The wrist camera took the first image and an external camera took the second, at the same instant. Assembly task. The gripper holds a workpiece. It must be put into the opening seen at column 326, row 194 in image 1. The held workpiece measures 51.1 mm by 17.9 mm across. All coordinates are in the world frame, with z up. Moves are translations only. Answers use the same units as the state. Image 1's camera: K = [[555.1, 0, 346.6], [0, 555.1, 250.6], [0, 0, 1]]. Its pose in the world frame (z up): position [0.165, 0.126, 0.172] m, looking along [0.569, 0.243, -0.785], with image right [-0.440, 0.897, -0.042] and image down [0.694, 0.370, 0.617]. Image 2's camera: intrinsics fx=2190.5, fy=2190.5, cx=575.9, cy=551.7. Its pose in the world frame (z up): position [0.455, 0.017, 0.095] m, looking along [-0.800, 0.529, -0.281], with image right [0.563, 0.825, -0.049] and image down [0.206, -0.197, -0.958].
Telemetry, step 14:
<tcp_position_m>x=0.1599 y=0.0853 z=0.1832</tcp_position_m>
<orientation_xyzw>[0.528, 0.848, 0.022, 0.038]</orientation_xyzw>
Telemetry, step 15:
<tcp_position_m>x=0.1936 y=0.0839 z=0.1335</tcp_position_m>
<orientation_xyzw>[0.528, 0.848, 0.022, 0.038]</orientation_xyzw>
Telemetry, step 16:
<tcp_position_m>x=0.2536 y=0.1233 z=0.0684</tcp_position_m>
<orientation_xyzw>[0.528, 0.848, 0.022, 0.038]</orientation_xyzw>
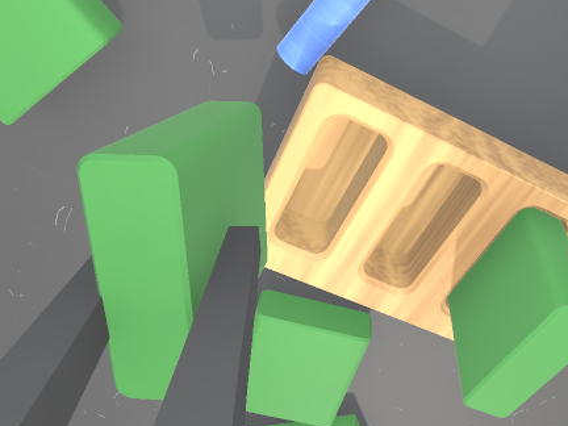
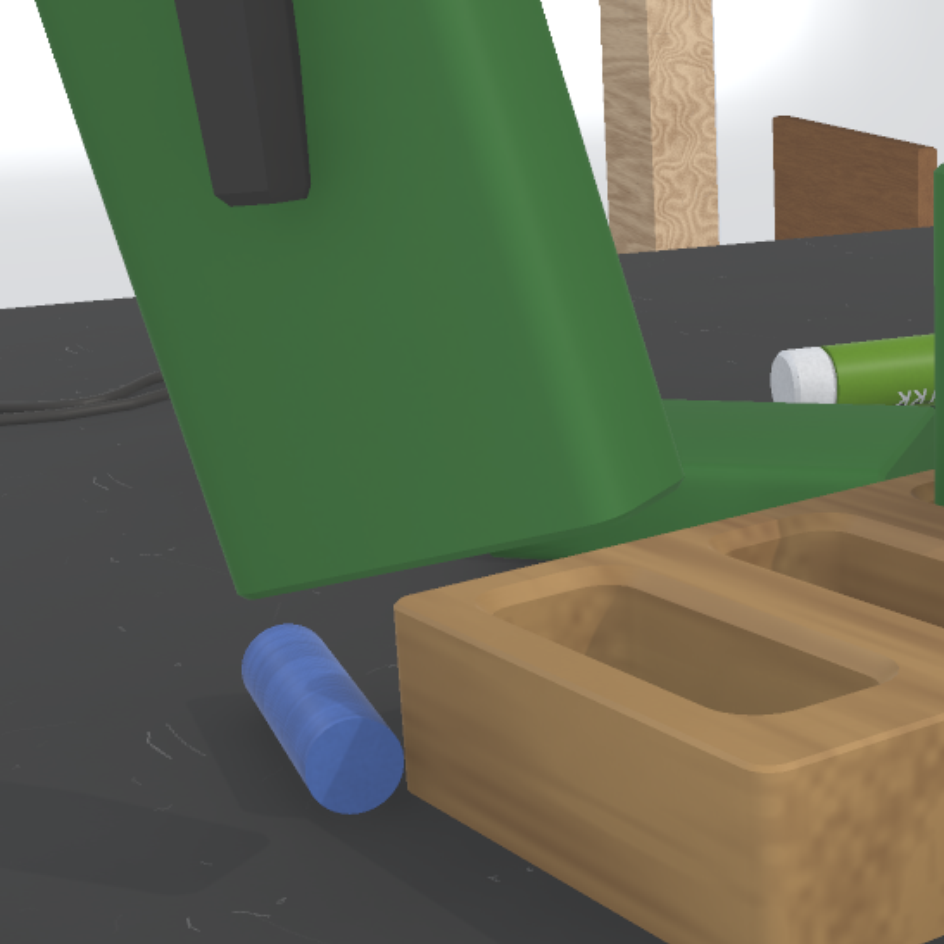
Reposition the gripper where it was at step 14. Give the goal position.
x=0.1599 y=0.0853 z=0.1832

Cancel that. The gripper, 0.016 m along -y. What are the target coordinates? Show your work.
Now at x=0.2536 y=0.1233 z=0.0684
Move by x=0.0000 y=-0.0160 z=0.0000
x: 0.2536 + 0.0000 = 0.2536
y: 0.1233 - 0.0160 = 0.1073
z: 0.0684 + 0.0000 = 0.0684
Answer: x=0.2536 y=0.1073 z=0.0684

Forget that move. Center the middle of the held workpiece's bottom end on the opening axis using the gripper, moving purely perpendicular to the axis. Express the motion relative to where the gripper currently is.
x=-0.0007 y=0.0285 z=0.0000
